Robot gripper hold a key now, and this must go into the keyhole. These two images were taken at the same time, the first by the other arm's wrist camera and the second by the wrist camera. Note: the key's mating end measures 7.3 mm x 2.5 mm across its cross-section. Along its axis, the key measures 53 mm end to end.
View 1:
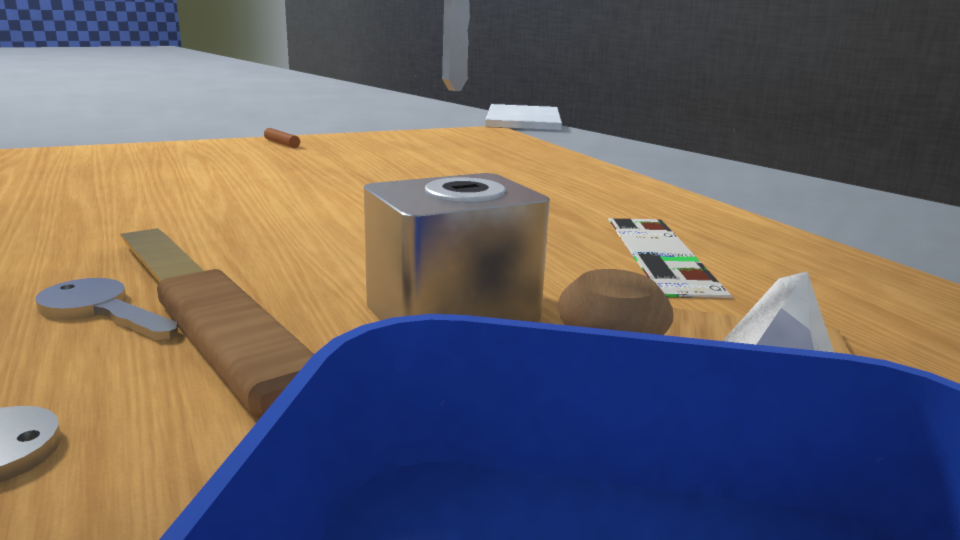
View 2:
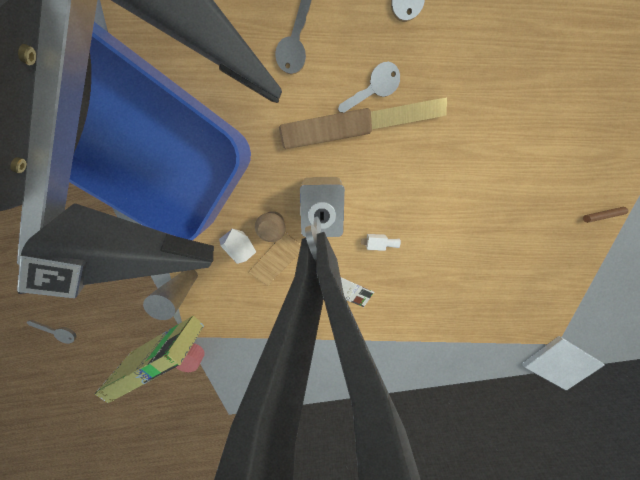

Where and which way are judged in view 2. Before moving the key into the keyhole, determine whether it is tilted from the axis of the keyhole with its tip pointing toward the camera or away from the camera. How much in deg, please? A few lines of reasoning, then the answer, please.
Tip at [317, 220]
50 mm back along its center line: [315, 251]
If it were straight, that would be at [316, 251]
The difference has a component of 0.5 px away from the camera
At about 1.72 px/mm, that's 0.5 / 1.72 = 0.3 mm
Its rear end leans asin(0.3 / 50) = 0° that way
=> 0 degrees
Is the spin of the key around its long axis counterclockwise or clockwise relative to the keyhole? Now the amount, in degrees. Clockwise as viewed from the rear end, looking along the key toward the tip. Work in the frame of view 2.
Counterclockwise, 21 degrees
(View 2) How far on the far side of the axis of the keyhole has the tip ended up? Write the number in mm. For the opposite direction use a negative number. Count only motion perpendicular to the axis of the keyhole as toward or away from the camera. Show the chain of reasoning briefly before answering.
View 2: tip at [317, 220], keyhole at [321, 216]
View 1: tip at [454, 90], keyhole at [465, 186]
Let g be the gap along the axis, d the offset away from view 2's camera, and s the offset to the right in view 2
s ≈ -3.2 mm
In view 2 it looks 2.9 mm out along the axis: 0.31 g + 0.95 d + 0.02 s = 2.9
In view 1 it looks 25.1 mm out along the axis: 0.97 g + 0.11 d + 0.22 s = 25.1
Solving: g = 27.3 mm, d = -5.8 mm
=> -5.8
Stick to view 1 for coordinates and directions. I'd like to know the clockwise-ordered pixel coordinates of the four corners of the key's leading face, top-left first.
[448, 90], [454, 89], [461, 90], [455, 91]
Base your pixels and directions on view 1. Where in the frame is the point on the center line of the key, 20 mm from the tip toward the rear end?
[457, 9]
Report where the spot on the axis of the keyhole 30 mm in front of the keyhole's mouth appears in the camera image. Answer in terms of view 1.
[468, 77]
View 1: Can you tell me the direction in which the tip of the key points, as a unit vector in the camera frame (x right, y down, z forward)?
[-0.04, 0.93, 0.36]
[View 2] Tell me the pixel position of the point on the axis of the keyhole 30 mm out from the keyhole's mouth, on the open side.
[322, 229]
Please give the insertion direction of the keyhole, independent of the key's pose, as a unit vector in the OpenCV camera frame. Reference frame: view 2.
[0.00, -0.40, 0.92]
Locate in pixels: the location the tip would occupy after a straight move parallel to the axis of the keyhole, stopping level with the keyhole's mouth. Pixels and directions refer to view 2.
[318, 209]
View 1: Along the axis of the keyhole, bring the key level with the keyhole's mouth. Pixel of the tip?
[452, 191]
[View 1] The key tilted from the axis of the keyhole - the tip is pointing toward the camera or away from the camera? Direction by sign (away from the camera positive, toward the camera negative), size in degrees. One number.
0
